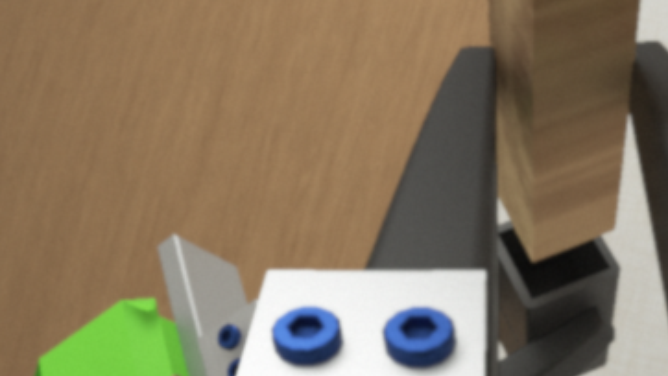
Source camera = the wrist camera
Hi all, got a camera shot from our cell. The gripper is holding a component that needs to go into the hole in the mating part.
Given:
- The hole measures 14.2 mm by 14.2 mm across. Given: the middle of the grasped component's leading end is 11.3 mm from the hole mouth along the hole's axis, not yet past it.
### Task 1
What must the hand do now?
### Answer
It's lined up and straight, so guide it straight in.
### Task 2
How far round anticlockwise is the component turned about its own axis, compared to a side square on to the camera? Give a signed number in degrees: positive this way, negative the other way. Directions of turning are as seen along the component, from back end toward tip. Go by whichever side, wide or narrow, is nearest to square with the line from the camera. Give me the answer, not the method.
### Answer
26.8
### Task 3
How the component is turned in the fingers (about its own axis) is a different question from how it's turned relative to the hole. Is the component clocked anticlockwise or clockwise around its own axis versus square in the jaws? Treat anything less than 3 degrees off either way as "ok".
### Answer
Anticlockwise
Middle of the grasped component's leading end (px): (555, 211)
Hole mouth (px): (553, 250)
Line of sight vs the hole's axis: 32.3 degrees
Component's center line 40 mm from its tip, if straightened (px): (559, 30)
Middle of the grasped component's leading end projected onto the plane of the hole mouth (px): (553, 250)
